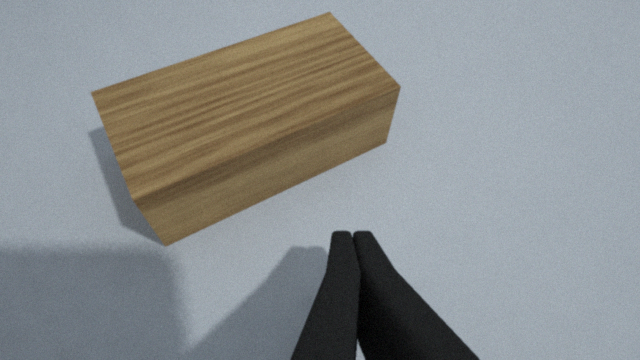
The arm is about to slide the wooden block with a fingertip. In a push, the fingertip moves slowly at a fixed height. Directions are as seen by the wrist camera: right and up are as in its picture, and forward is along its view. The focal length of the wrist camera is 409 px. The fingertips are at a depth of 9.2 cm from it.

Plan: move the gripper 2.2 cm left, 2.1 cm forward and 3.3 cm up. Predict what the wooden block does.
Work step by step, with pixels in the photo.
The push goes from (350, 267) to (263, 132).
In the photo, it goes mostly up.
The center of mass is at (253, 120).
The push's line passes through the center of mass.
Pushing up, through the center of mass, slides it with almost no turn.
Answer: It slides along with almost no turn.
